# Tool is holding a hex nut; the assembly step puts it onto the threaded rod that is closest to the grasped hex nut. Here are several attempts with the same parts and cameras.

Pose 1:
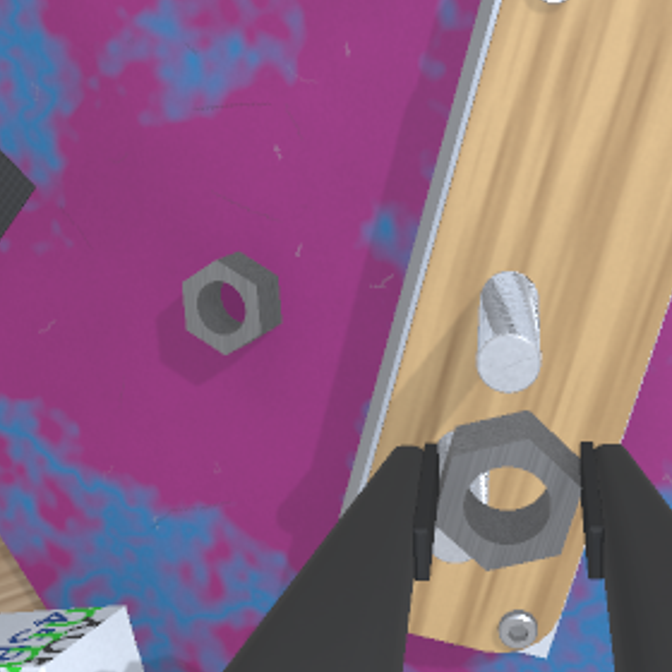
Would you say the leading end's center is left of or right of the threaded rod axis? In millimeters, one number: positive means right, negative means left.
0.0
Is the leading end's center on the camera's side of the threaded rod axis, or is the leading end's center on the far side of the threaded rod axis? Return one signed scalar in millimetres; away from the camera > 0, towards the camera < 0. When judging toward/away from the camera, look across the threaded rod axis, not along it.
0.0
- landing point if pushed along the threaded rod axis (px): (508, 364)

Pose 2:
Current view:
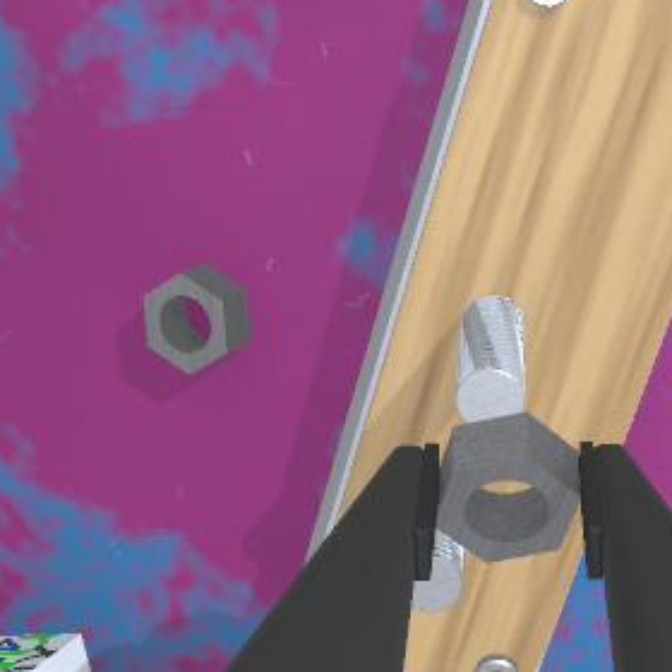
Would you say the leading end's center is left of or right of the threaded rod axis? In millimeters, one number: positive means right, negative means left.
1.8
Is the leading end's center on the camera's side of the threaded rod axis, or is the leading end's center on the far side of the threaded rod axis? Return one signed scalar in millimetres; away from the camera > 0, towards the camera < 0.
0.4
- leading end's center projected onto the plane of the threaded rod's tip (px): (506, 405)

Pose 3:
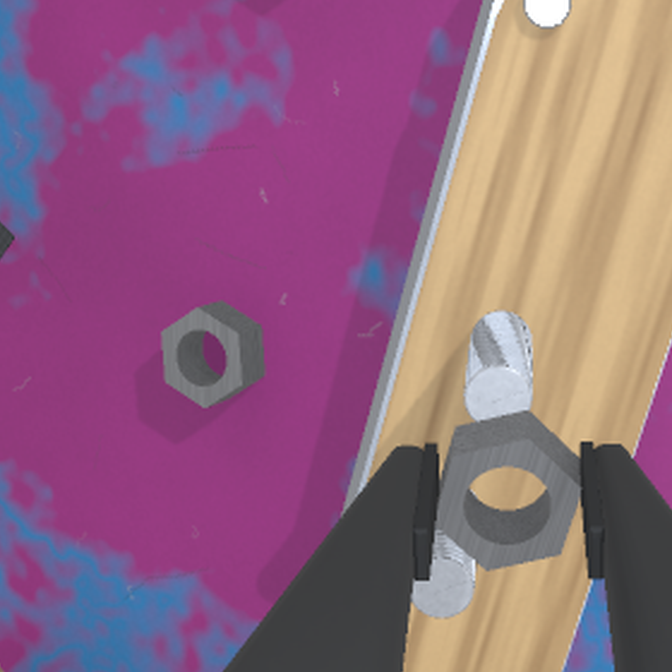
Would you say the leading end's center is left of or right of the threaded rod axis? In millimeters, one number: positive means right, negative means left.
1.3
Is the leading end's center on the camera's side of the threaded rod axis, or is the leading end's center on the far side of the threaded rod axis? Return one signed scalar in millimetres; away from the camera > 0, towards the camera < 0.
1.7
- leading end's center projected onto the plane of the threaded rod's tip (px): (509, 413)

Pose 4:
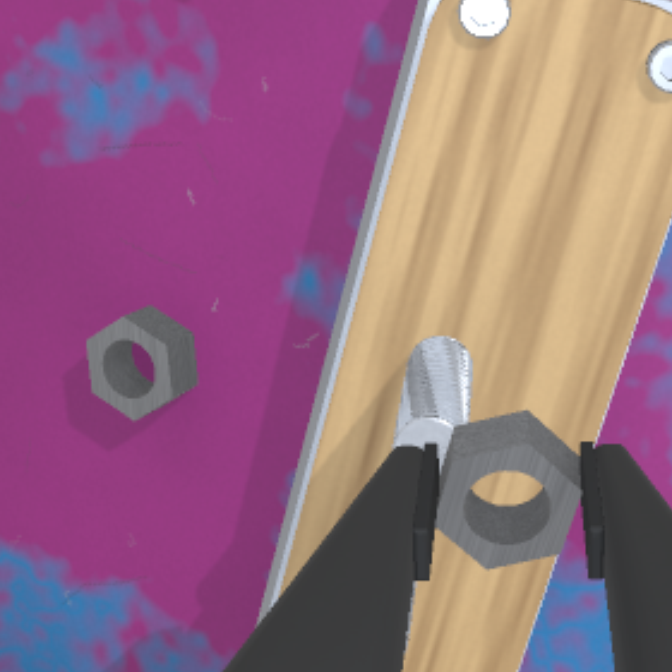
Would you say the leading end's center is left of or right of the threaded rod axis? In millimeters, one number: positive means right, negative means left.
8.1
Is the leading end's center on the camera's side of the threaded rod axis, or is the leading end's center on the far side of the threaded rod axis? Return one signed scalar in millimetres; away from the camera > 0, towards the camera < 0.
-1.7
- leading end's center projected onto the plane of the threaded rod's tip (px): (507, 442)

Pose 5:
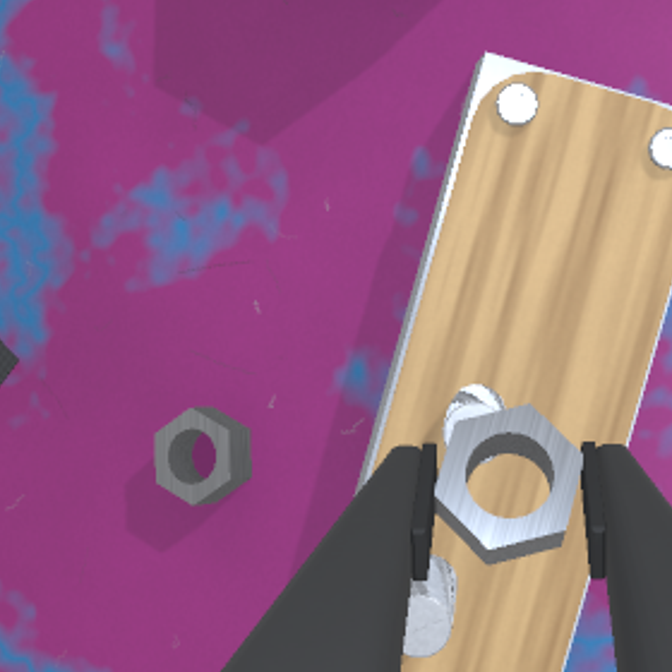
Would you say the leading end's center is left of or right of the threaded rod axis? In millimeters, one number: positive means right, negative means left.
3.7
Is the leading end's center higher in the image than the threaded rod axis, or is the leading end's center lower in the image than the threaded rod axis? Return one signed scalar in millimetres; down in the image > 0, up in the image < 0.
2.2
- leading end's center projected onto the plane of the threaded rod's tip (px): (505, 451)
